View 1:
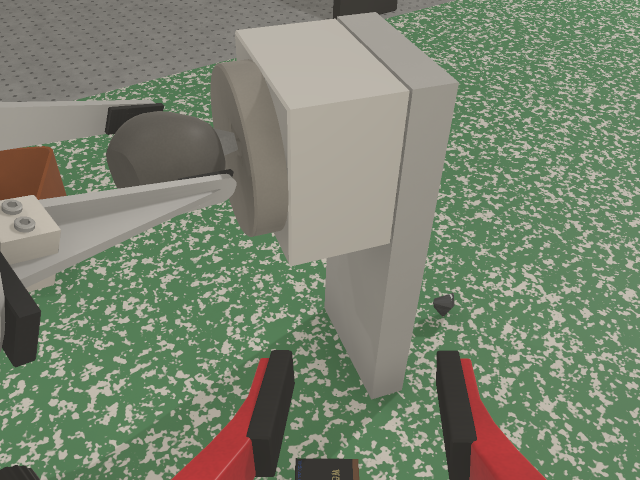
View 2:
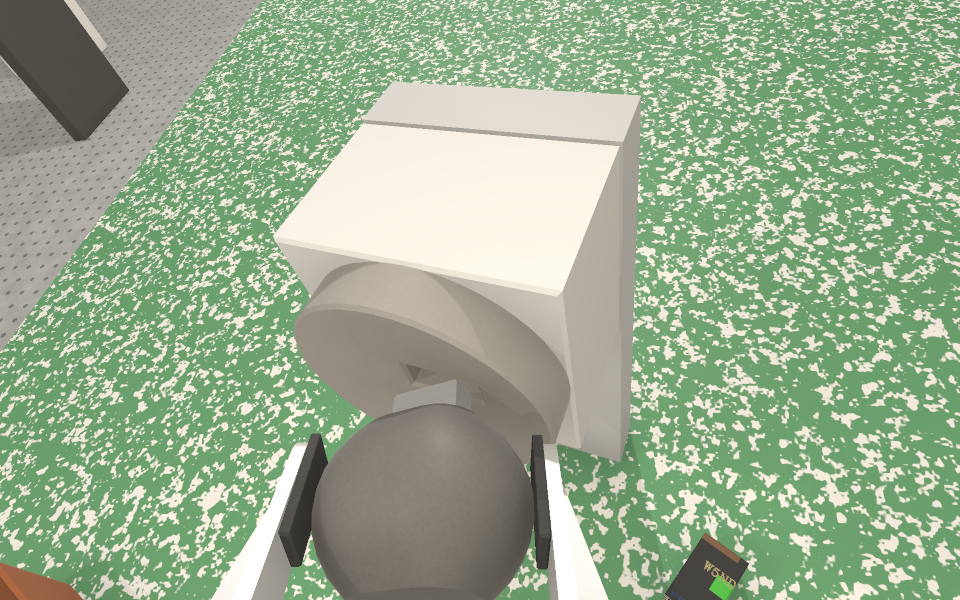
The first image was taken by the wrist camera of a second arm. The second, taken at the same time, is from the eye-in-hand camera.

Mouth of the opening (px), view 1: (235, 141)
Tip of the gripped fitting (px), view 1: (225, 138)
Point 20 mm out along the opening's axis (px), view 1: (188, 149)
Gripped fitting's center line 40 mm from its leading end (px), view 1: (140, 172)
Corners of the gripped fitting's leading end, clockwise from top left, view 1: (212, 128), (234, 132), (238, 149), (216, 143)
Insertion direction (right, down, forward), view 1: [0.94, -0.21, 0.28]
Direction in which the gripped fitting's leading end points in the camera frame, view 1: [0.74, -0.42, 0.53]
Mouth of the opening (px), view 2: (442, 384)
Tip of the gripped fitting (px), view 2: (432, 393)
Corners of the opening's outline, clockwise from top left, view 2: (402, 364), (475, 384), (482, 403), (413, 384)
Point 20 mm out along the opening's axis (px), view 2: (408, 455)
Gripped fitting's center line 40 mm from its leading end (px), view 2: (420, 565)
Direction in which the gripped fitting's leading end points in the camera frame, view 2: [0.01, -0.78, 0.63]
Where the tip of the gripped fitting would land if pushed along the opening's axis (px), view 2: (439, 379)
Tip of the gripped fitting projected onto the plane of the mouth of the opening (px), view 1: (234, 136)
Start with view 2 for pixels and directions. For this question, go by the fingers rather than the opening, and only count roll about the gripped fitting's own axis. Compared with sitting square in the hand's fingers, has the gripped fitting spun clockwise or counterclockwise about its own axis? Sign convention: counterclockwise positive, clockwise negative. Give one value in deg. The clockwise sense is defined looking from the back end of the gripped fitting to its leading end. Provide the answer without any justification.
27
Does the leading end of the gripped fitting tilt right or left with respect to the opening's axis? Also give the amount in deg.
Left, 19 degrees
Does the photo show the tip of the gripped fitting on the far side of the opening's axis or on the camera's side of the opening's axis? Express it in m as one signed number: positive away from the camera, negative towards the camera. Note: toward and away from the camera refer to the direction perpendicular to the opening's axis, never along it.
-0.0018
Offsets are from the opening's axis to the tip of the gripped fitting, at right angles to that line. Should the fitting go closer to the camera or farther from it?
Farther
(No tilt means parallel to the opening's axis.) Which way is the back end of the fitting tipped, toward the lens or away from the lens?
Toward the lens
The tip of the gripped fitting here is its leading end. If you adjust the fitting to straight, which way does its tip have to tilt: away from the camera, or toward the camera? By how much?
Toward the camera, 10 degrees
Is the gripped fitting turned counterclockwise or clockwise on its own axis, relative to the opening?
Counterclockwise
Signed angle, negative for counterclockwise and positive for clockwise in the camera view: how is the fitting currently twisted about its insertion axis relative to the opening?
-17°
